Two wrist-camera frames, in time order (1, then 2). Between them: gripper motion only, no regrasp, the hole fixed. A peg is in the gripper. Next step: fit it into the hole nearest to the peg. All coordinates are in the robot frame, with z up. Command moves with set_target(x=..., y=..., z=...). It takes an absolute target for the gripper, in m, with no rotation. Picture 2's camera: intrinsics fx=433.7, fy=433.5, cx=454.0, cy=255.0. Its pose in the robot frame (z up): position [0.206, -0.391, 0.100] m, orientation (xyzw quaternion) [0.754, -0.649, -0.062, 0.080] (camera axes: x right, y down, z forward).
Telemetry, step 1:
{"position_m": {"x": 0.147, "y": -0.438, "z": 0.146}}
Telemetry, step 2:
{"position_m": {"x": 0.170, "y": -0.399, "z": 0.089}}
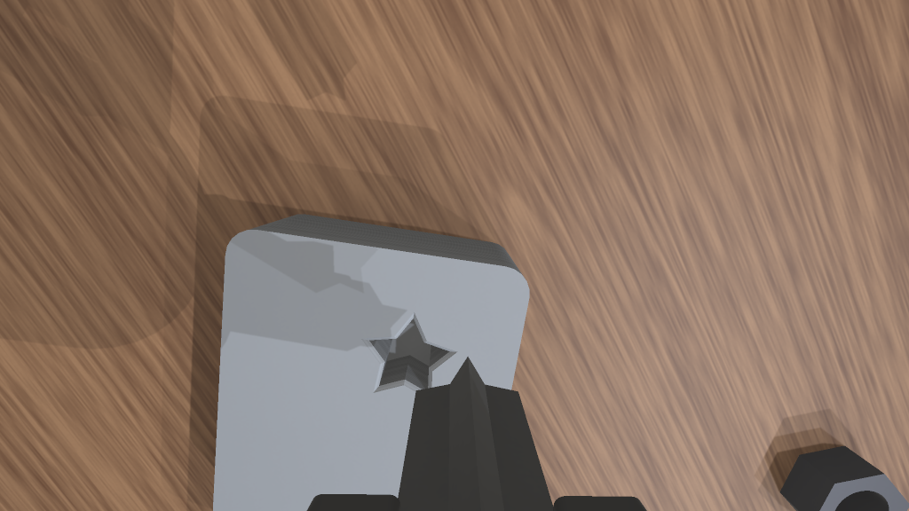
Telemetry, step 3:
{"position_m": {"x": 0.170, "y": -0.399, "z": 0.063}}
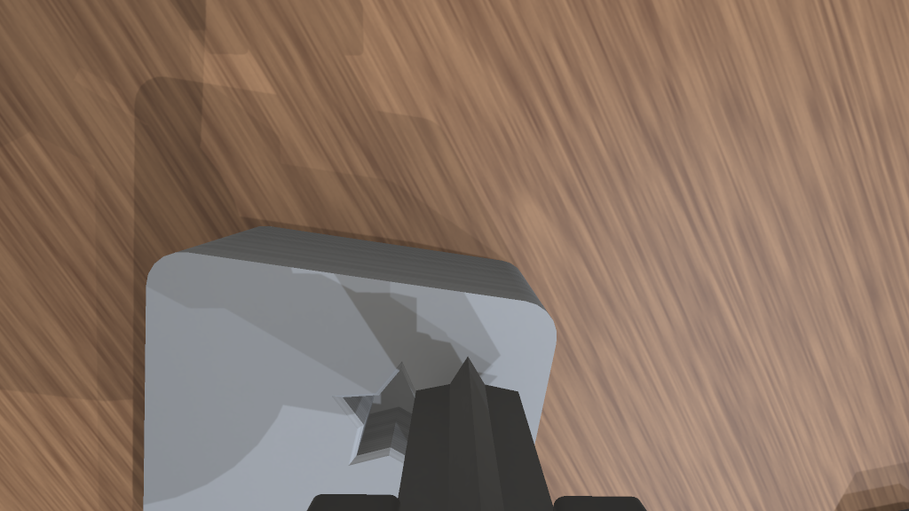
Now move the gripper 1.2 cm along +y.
set_target(x=0.170, y=-0.387, z=0.063)
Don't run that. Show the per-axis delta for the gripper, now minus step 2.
{"x": 0.000, "y": 0.000, "z": -0.026}
